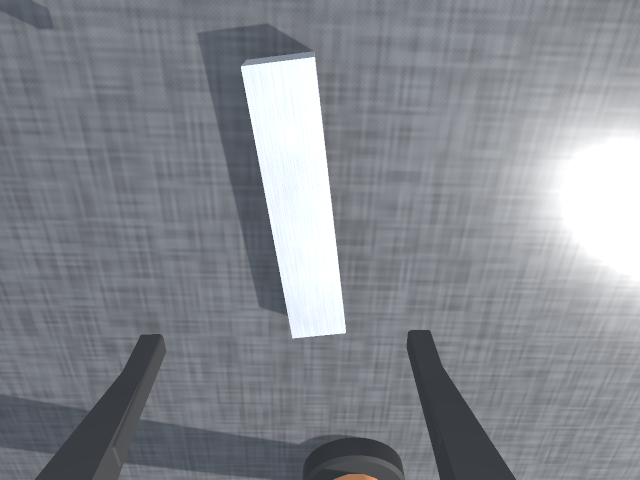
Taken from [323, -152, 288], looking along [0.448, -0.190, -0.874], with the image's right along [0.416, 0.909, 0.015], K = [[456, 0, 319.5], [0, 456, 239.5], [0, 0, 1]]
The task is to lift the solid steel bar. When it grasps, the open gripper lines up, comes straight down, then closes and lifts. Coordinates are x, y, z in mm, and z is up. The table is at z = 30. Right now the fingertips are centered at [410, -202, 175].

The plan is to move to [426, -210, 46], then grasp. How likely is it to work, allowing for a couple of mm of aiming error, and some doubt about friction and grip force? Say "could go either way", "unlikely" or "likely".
likely

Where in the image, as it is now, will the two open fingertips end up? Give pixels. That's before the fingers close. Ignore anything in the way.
[231, 216] and [363, 214]

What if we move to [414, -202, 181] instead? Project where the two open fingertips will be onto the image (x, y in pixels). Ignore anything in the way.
[166, 364] and [414, 360]

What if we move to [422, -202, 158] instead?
[195, 332] and [408, 329]

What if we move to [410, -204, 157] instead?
[173, 311] and [391, 308]

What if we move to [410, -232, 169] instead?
[96, 359] and [321, 356]

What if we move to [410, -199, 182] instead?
[165, 355] and [418, 351]

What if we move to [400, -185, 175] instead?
[194, 300] and [449, 296]

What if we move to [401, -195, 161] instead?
[179, 288] and [410, 284]
